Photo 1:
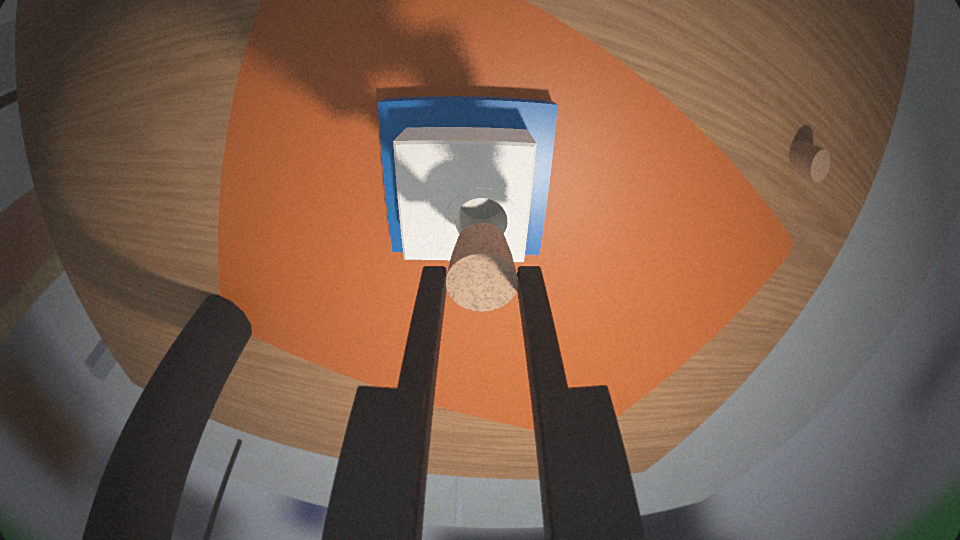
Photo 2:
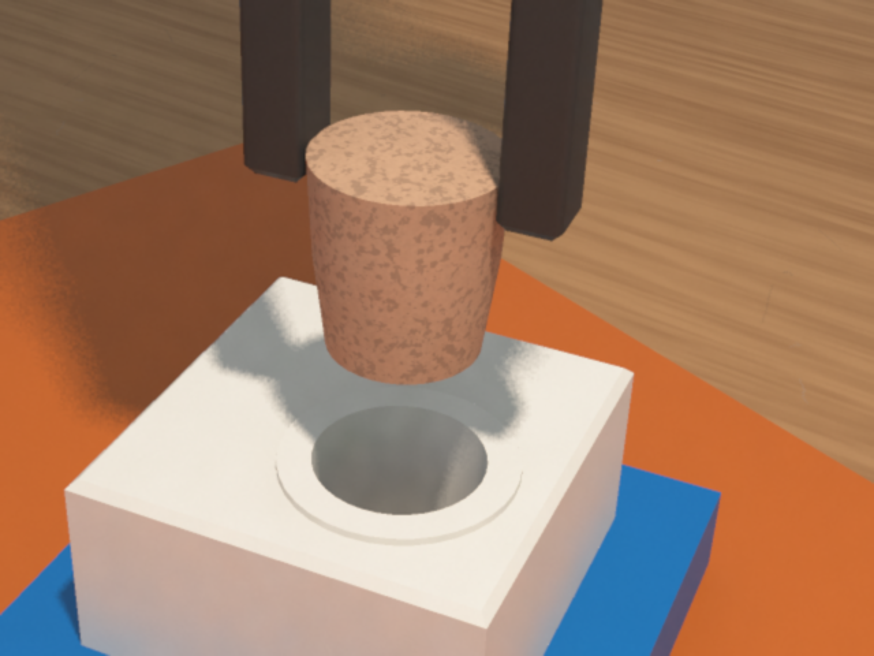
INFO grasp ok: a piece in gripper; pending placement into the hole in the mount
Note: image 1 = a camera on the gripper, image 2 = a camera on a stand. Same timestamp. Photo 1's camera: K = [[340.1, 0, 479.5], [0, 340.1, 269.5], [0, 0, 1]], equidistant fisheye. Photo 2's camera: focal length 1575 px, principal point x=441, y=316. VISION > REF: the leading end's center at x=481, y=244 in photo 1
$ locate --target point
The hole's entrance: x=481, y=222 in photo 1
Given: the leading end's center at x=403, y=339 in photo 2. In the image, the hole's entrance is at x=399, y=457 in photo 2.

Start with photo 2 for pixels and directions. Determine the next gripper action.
It's lined up and straight, so push it straight in.
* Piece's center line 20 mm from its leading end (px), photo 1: x=481, y=265
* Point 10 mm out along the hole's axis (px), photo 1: x=481, y=230
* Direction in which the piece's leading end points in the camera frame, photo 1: [0.00, -0.58, 0.81]
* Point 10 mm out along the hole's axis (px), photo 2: x=401, y=413
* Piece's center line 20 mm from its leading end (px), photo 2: x=407, y=237
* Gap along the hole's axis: 25.8 mm
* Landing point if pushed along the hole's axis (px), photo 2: x=399, y=458
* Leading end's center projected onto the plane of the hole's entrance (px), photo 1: x=481, y=222

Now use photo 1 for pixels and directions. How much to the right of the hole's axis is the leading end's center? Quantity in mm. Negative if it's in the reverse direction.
0.0
